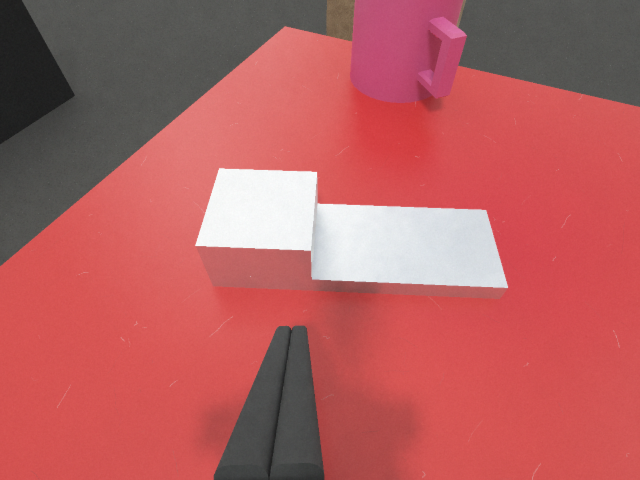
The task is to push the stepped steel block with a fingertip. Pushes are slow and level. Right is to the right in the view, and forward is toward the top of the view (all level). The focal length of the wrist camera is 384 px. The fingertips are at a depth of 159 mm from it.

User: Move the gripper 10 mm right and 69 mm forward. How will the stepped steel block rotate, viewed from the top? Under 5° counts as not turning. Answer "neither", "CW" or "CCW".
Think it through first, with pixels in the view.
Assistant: The push goes from (292, 339) to (316, 212).
In the view, it goes mostly up.
The center of mass is at (316, 236). Projected to the push's height, it's at (316, 214).
The push's line passes through the center of mass.
Pushing up, through the center of mass, slides it with almost no turn.
Answer: neither

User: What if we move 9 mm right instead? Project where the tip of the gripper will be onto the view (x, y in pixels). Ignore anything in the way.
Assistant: (315, 339)

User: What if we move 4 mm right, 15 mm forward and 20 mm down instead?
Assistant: (303, 326)

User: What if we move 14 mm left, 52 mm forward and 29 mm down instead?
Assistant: (273, 271)

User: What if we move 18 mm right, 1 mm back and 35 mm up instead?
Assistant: (340, 300)

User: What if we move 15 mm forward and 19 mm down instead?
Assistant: (295, 325)

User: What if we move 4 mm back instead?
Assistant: (291, 348)

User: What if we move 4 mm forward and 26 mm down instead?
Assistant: (295, 352)
